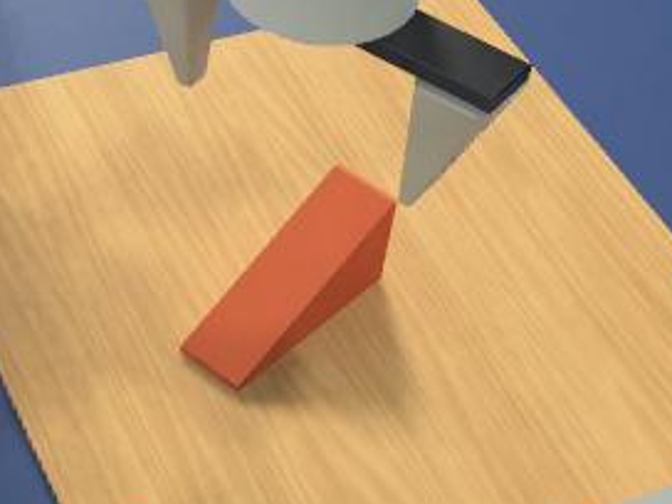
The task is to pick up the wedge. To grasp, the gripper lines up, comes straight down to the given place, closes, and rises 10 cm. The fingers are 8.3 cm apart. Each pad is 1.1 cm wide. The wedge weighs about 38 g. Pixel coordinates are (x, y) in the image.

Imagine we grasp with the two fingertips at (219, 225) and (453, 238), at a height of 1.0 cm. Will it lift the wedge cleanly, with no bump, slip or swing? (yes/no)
no
